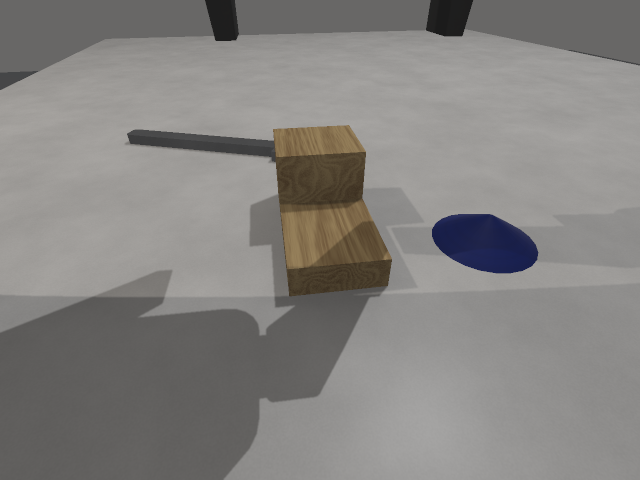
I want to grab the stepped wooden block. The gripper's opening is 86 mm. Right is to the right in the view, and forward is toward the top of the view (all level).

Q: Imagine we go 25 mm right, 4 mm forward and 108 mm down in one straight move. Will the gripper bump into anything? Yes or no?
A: Yes
